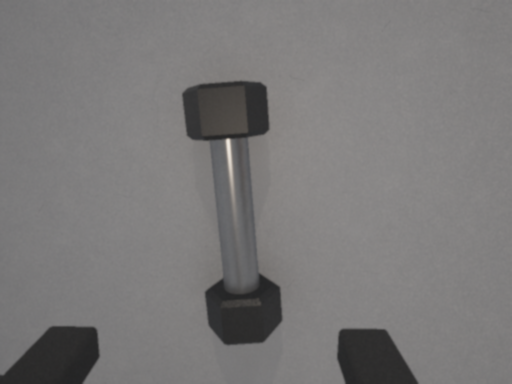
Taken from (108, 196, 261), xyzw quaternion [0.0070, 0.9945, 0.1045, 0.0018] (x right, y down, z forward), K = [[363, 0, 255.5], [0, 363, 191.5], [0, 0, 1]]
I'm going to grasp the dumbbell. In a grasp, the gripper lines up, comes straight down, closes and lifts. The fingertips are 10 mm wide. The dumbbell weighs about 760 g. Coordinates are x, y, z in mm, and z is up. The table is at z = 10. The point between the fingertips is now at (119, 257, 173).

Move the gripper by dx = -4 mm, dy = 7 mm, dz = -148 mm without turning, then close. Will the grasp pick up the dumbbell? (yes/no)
yes

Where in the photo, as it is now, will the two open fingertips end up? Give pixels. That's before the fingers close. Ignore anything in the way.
(199, 217) and (295, 218)
